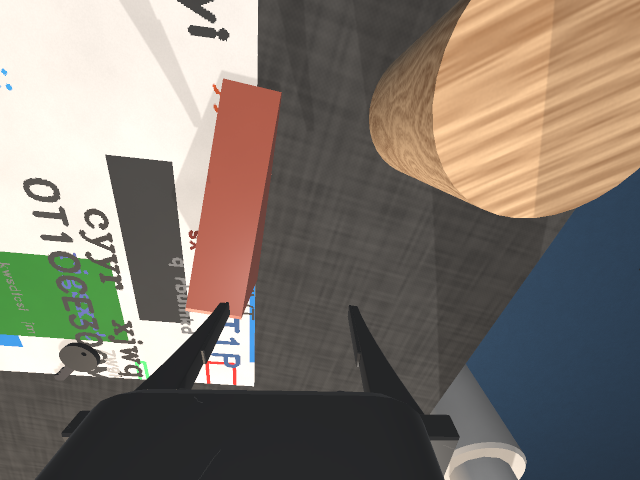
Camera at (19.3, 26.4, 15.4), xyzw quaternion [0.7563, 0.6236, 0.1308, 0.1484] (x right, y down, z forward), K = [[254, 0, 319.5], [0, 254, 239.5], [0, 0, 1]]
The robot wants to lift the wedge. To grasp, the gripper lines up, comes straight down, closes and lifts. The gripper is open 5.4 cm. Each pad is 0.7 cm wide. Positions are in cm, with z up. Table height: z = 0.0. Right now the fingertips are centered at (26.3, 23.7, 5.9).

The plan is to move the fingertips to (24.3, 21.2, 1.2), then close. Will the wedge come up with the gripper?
Yes.
